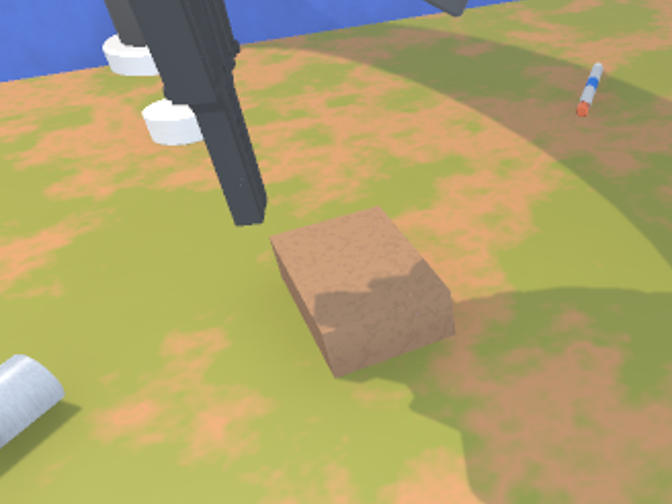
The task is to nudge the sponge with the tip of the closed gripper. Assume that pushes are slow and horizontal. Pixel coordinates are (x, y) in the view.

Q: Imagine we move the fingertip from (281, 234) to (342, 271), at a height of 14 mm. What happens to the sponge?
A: It slides along with almost no turn.
